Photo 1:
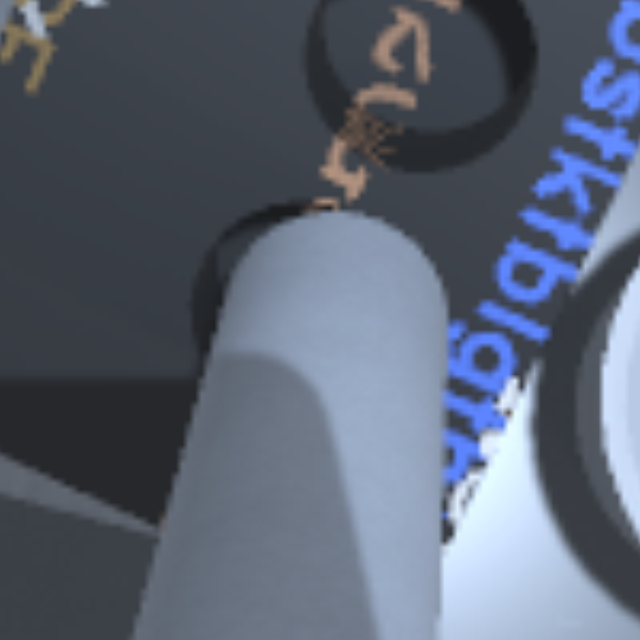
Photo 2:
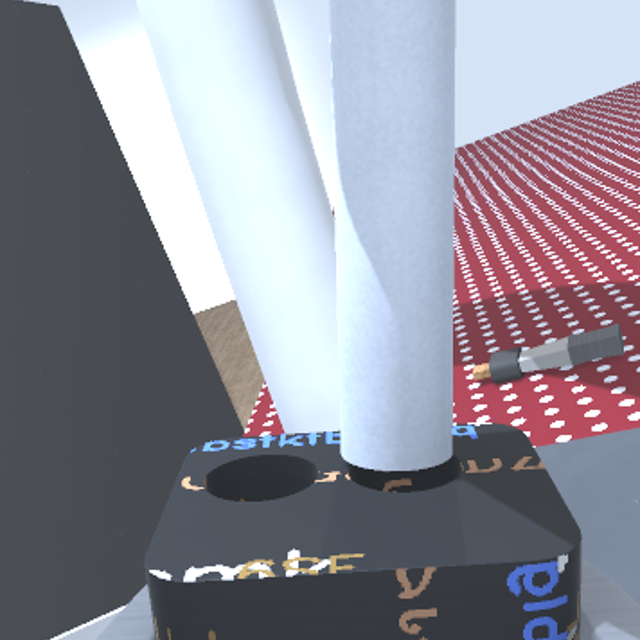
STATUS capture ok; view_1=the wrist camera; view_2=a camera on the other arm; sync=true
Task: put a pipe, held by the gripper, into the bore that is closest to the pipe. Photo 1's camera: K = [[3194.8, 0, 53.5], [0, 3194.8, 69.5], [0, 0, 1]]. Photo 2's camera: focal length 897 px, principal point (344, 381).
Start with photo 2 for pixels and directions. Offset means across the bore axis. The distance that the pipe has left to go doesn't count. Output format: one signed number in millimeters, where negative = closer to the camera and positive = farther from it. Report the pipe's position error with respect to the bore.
2.2
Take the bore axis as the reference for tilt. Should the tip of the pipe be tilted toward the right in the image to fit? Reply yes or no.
yes
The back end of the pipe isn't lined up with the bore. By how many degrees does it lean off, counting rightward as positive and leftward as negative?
+2.1°
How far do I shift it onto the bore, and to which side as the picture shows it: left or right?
1.1 mm to the right
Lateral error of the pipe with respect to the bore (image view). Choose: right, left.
Left
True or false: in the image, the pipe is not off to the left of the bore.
False
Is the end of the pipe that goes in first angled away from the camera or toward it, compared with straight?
toward
